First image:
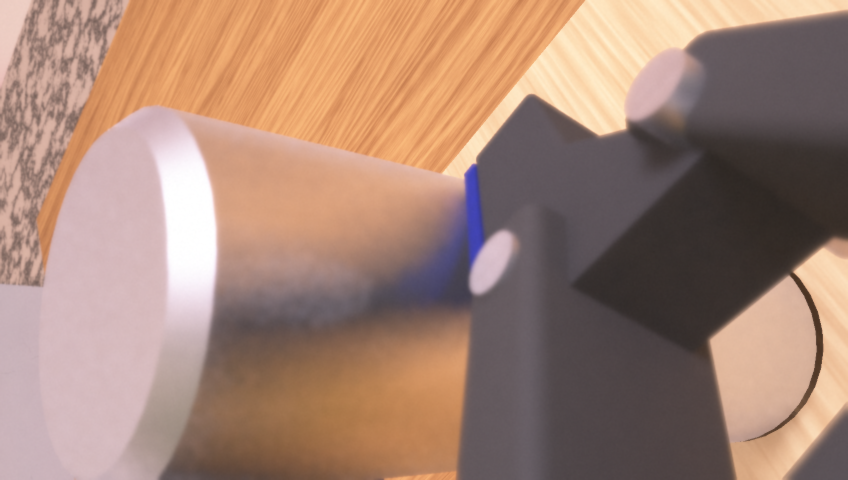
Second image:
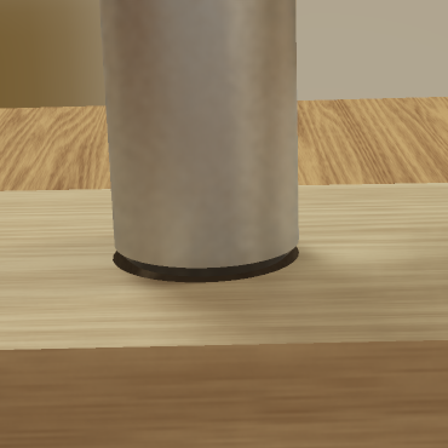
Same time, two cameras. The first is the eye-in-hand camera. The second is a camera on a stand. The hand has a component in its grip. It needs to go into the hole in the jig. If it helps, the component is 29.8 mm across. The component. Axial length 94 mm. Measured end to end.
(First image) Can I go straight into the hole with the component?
Yes. It's lined up and straight, so slide it straight in.
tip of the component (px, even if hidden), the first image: (720, 341)
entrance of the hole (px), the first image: (720, 340)
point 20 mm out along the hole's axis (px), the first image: (647, 335)
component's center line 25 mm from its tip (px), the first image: (626, 335)
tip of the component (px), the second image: (207, 252)
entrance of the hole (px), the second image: (206, 253)
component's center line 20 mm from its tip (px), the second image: (202, 130)
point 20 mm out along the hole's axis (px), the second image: (201, 131)
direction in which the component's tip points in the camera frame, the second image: [0.01, 0.93, 0.36]
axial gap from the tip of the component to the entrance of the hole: 0 mm
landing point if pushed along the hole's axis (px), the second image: (207, 253)
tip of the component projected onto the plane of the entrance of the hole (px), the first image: (721, 341)
